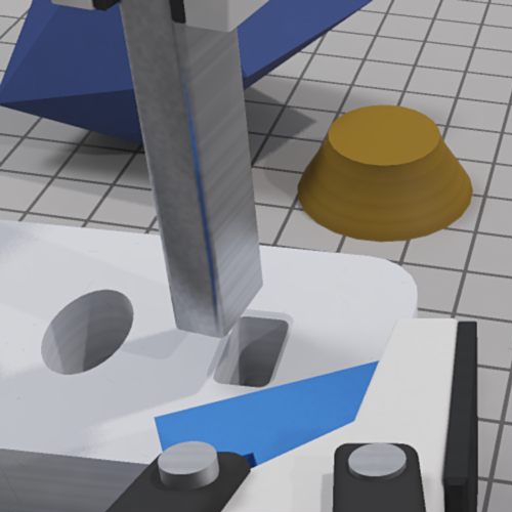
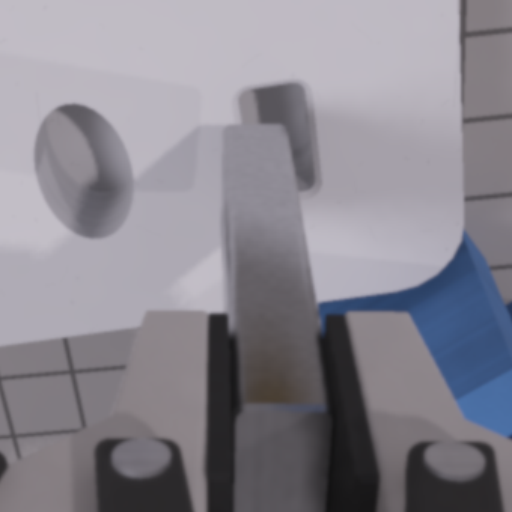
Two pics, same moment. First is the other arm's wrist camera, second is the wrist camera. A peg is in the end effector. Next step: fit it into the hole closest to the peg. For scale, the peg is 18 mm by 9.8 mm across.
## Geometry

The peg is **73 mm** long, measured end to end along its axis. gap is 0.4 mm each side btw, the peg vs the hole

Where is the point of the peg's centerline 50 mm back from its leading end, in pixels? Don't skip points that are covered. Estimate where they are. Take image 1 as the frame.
(184, 44)

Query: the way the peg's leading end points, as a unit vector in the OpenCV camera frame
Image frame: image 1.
[-0.06, 0.76, 0.65]

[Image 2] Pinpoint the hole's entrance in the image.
(278, 144)

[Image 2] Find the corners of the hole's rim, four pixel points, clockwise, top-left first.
(236, 93), (305, 82), (317, 192), (252, 201)

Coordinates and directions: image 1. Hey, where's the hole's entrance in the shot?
(251, 347)

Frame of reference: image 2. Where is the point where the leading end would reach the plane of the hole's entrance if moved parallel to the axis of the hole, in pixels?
(250, 151)

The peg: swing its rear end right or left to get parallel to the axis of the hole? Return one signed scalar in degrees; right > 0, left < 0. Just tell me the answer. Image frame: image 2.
0

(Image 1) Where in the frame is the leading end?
(221, 306)

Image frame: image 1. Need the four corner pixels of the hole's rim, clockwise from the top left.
(237, 311), (290, 317), (267, 384), (209, 378)

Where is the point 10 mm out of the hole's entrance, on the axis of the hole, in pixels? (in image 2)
(282, 172)

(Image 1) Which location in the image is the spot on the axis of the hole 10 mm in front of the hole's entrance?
(245, 306)

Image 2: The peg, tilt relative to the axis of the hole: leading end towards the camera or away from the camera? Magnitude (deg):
away, 3°

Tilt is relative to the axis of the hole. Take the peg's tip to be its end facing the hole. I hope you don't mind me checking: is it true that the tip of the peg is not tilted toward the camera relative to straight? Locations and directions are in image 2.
Yes

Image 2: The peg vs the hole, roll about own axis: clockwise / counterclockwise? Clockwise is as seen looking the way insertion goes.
clockwise

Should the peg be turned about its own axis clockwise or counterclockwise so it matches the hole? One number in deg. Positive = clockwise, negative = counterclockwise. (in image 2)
-9

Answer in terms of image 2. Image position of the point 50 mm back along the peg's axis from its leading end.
(269, 354)

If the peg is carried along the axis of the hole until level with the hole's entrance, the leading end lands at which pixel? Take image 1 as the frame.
(227, 346)

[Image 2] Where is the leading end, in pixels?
(253, 179)

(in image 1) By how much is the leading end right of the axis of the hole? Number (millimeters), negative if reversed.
-4.3

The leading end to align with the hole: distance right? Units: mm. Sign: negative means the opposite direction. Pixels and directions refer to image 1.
4.3

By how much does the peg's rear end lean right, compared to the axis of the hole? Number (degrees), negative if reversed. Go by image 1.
1
